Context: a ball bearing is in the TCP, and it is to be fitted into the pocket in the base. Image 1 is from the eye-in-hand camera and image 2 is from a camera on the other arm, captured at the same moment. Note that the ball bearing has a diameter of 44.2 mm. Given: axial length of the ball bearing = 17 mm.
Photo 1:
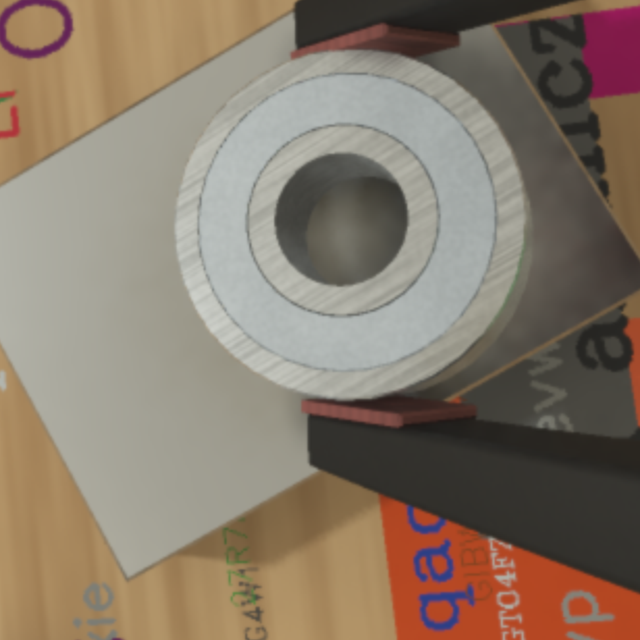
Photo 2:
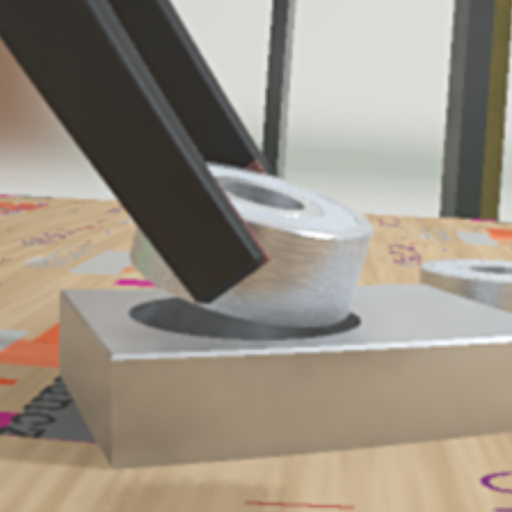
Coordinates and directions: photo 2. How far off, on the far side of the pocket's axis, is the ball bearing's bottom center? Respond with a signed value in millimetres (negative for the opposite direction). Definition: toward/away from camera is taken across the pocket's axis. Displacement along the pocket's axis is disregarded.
+5

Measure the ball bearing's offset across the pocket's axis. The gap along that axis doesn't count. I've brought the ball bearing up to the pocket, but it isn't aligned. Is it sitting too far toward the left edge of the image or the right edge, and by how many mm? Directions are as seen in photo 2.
The left edge, 1 mm

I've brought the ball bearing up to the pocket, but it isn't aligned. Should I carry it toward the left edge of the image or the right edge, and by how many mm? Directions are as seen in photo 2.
The right edge, 1 mm

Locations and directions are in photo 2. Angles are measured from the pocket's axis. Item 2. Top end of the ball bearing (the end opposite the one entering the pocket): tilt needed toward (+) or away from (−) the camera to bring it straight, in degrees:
-8°

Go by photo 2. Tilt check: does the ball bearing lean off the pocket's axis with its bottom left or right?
Left
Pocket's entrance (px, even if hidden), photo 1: (347, 202)
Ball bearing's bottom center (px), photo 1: (365, 235)
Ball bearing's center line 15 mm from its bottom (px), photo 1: (343, 221)
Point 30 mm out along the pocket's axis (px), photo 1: (357, 185)
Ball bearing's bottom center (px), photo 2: (240, 280)
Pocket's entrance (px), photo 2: (245, 315)
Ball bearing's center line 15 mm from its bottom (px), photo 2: (259, 206)
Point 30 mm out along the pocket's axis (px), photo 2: (251, 155)
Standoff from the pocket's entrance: 6 mm
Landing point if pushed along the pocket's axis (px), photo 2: (239, 309)
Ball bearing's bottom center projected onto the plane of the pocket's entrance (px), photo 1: (363, 237)

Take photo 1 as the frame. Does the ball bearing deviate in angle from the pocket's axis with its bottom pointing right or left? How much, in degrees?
Right, 14 degrees

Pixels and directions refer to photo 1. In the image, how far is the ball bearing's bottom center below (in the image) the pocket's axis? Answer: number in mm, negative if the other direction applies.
+5

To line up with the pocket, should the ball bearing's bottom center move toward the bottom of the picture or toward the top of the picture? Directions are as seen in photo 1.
Up
